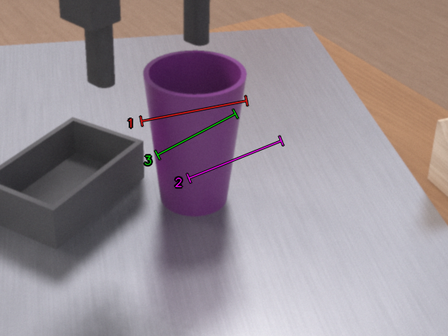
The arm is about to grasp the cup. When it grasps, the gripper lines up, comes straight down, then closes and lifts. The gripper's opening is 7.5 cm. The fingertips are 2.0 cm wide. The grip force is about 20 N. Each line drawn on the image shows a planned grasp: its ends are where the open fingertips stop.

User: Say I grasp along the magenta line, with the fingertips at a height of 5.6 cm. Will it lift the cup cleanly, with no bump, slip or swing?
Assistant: No.
